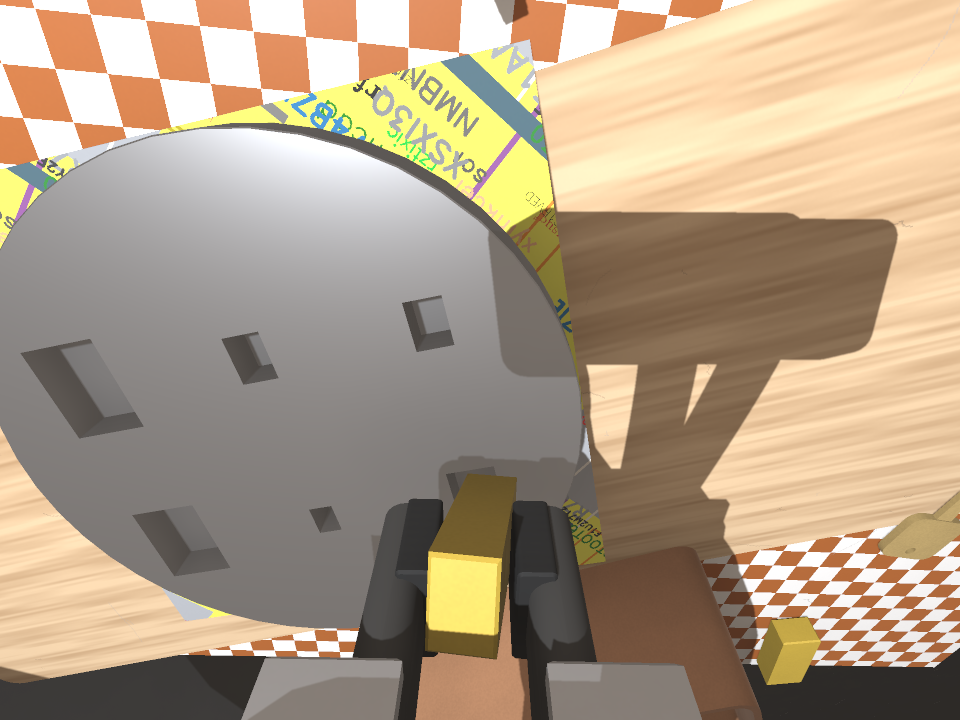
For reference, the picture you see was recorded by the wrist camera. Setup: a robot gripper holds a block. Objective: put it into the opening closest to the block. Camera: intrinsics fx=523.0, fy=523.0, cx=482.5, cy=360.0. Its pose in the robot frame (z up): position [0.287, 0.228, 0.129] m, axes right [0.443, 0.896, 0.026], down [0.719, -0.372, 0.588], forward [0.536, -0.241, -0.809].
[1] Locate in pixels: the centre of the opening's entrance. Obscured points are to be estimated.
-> (476, 495)
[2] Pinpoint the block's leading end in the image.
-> (490, 508)
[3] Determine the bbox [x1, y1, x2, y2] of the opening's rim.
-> [445, 466, 506, 523]
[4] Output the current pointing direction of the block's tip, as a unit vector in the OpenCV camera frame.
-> [0.12, -0.08, 0.99]
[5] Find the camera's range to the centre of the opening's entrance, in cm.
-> 15.4 cm
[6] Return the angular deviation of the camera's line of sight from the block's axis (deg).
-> 21°
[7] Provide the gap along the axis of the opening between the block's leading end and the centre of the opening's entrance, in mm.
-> 16.9 mm
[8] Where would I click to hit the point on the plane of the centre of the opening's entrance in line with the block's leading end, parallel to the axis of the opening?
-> (490, 464)
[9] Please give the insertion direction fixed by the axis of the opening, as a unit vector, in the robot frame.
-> [0.15, -0.04, -0.99]
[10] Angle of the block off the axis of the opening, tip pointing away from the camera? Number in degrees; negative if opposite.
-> 23
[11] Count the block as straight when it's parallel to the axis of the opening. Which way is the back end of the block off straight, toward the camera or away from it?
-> Toward the camera, by 23°.
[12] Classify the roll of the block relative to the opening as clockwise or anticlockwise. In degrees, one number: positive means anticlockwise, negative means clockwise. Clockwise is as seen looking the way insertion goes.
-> -13
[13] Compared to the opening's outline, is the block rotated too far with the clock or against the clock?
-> with
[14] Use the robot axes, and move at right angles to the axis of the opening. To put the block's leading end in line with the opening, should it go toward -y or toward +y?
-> -y
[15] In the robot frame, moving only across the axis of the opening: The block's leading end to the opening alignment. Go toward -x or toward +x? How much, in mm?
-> +x, 8.1 mm
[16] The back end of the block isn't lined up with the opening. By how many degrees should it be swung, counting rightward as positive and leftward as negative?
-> +7°
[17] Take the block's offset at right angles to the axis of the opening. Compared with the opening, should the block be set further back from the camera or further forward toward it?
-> Further back
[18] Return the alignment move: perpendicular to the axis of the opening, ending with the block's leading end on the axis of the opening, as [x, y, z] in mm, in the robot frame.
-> [8.1, -8.3, 1.5]
